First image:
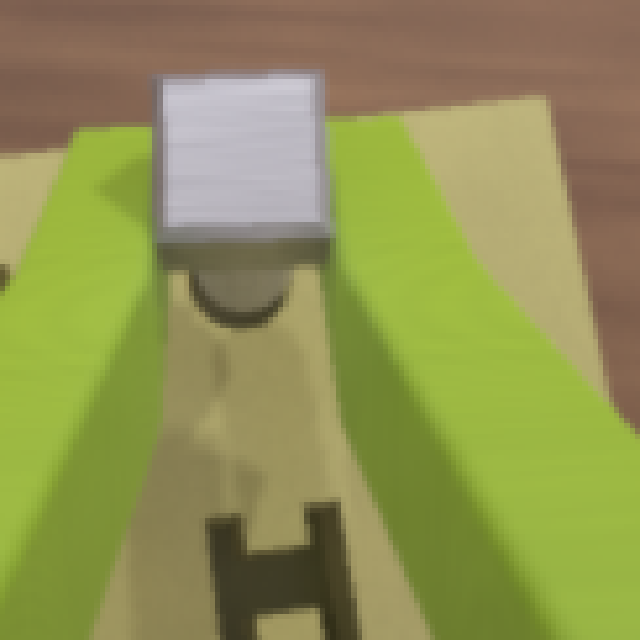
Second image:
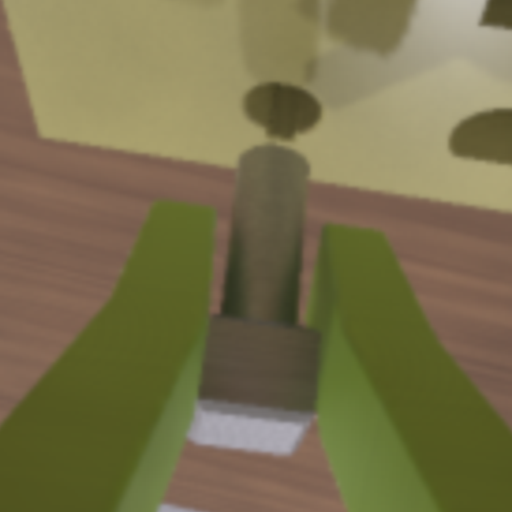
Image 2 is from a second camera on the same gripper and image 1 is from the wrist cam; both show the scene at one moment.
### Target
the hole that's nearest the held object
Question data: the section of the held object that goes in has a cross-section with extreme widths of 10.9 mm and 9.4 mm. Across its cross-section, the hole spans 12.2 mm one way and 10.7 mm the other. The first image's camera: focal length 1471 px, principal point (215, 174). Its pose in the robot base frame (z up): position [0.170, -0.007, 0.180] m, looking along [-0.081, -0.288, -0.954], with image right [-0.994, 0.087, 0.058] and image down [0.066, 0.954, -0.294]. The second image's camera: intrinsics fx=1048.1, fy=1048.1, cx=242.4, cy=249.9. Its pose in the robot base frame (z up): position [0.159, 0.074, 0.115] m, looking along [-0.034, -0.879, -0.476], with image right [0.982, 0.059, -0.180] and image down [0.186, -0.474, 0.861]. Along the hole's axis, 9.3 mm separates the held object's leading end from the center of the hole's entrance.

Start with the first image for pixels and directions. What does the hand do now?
Tilt the held object's tail end 5° right, pivoting on its leading end. Turn it 6° counterclockwise, as seen from its tail end. Shift the held object 1 mm up in the image. Then push it straight in.
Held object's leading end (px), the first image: (244, 264)
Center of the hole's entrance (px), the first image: (239, 278)
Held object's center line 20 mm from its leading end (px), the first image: (242, 209)
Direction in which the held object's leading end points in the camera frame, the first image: [0.03, 0.29, 0.96]
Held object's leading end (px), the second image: (273, 164)
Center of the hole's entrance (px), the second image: (282, 110)
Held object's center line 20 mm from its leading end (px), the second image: (260, 302)
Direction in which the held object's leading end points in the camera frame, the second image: [0.09, -0.87, 0.48]
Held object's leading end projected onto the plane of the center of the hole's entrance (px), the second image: (285, 107)
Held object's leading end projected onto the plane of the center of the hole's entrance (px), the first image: (237, 285)
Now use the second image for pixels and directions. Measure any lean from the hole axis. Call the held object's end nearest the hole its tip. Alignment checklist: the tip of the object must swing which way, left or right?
right
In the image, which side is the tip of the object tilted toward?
Left
